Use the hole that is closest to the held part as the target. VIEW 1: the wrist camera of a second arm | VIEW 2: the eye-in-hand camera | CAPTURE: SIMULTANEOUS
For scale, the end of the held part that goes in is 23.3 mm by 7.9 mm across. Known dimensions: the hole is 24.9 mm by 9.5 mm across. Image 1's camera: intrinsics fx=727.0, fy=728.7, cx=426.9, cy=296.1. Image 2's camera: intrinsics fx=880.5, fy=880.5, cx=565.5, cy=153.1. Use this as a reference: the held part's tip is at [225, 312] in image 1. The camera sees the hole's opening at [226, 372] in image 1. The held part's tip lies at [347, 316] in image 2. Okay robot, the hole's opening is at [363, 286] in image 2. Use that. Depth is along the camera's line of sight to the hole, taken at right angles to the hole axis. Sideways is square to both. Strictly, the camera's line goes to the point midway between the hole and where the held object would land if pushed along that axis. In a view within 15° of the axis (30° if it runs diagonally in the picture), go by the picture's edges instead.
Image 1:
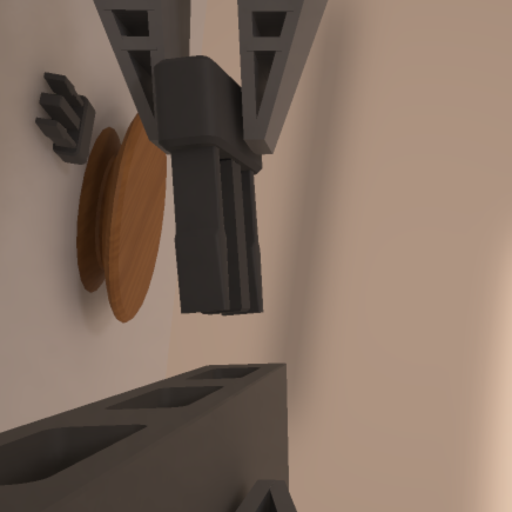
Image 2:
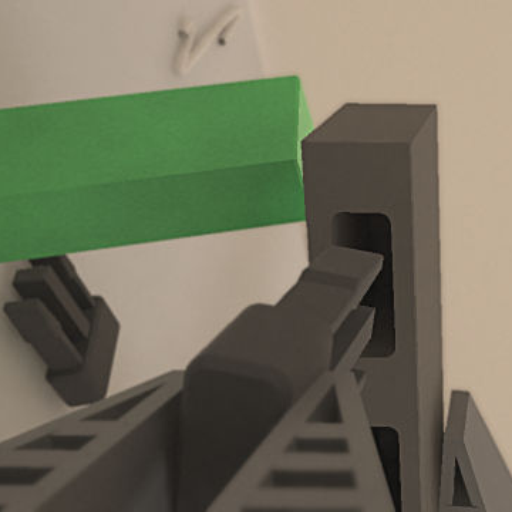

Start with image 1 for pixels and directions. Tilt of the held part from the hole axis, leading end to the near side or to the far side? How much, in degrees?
3° to the near side

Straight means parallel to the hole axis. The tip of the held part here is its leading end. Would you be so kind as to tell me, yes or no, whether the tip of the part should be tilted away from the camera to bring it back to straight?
Yes

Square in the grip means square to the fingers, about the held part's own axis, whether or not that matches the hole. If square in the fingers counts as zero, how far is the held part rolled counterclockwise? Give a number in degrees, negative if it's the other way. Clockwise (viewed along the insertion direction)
-10

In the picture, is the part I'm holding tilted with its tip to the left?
No

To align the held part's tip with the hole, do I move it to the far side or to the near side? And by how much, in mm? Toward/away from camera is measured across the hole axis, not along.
0.1 mm to the near side

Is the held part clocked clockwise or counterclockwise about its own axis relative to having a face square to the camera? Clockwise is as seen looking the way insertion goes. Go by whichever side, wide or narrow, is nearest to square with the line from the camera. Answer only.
Clockwise

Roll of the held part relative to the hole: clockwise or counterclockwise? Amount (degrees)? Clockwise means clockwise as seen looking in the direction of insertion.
10° clockwise

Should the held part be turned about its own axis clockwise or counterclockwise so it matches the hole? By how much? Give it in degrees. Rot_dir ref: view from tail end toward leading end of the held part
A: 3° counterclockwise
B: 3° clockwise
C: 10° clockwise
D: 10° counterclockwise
D
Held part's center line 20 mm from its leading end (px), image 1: [218, 204]
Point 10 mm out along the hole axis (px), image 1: [225, 317]
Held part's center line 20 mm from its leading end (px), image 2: [301, 380]
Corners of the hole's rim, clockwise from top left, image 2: [329, 211], [390, 212], [396, 357], [337, 357]
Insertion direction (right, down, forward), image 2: [-0.01, -0.26, 0.97]
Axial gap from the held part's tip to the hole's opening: 10.9 mm
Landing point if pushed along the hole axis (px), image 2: [363, 286]
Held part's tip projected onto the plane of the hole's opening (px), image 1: [226, 372]
